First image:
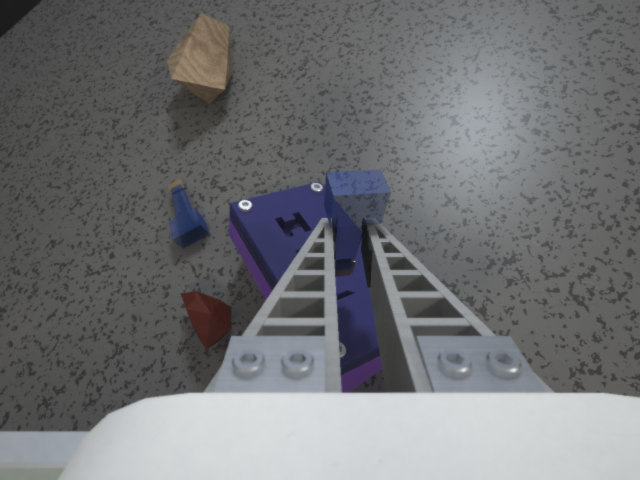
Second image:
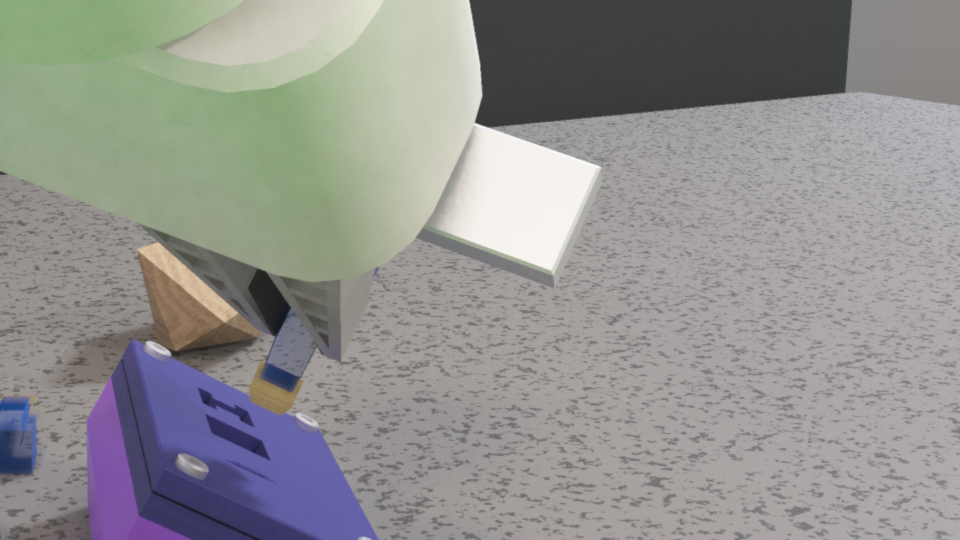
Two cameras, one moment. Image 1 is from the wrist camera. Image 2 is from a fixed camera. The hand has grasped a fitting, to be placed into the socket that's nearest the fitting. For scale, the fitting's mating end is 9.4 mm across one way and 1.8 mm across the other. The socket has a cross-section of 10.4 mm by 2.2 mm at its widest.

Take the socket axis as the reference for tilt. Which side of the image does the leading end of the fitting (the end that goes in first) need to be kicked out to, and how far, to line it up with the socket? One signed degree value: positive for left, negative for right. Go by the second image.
5°
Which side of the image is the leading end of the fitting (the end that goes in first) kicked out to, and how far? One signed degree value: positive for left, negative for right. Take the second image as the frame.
-5°
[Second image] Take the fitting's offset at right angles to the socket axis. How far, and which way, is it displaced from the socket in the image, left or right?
3 mm left
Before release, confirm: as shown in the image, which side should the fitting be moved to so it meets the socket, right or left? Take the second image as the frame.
Right
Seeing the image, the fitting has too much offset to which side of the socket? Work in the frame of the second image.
The left
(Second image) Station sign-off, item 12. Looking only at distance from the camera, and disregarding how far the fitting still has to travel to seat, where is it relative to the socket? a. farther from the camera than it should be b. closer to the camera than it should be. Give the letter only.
a
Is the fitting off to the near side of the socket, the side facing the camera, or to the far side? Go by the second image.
far
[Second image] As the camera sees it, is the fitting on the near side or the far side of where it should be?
the far side
